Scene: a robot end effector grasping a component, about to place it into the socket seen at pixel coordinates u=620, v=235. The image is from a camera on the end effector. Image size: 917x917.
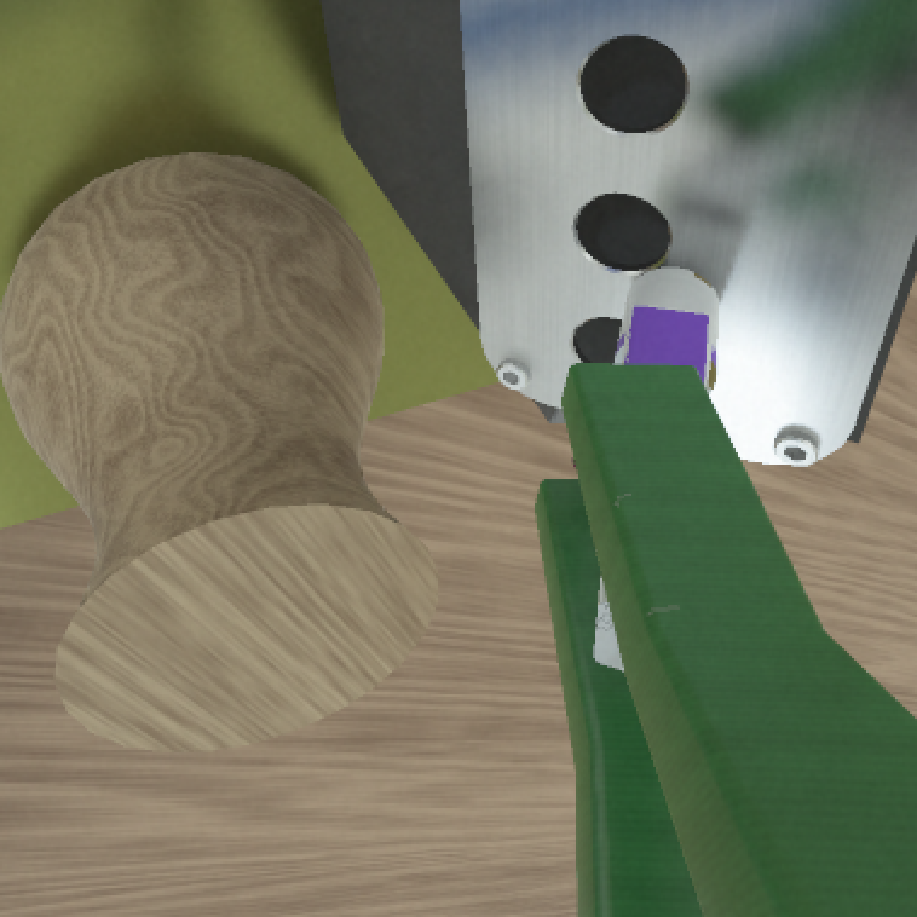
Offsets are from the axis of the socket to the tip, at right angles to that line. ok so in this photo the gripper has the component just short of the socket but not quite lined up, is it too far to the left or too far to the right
too far to the right

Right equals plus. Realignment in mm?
-8.7 mm

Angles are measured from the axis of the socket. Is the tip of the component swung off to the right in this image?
No.

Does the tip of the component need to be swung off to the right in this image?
Yes.

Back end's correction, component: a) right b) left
b

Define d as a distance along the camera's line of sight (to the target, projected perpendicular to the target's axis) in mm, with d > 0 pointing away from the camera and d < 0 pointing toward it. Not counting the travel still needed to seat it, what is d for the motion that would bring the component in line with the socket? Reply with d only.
-6.6

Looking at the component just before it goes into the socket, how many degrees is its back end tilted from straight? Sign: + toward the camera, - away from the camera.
+6°
